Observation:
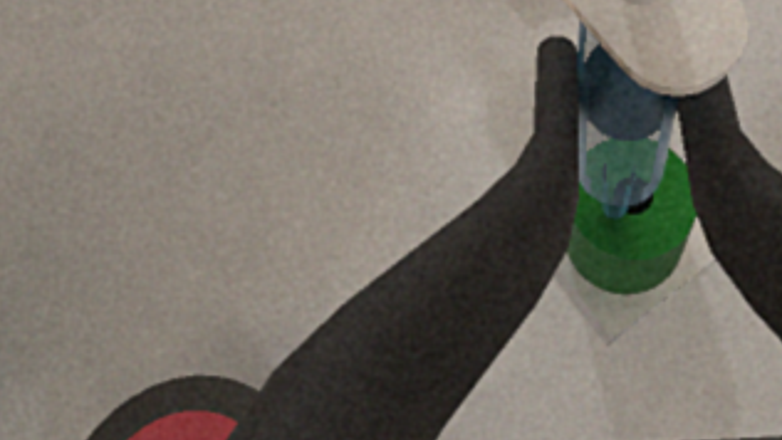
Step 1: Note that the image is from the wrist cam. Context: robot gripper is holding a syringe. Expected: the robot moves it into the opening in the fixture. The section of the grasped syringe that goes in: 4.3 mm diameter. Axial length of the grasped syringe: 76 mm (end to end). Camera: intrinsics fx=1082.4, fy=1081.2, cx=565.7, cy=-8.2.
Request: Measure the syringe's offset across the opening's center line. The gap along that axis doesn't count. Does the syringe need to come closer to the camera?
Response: No.

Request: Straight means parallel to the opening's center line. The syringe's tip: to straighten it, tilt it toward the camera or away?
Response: Toward, by 3°.

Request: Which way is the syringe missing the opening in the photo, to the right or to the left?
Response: It's missing it to the left.

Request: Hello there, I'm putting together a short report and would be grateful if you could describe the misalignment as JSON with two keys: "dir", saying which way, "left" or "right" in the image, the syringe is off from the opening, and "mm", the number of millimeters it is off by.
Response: {"dir": "left", "mm": 2.2}
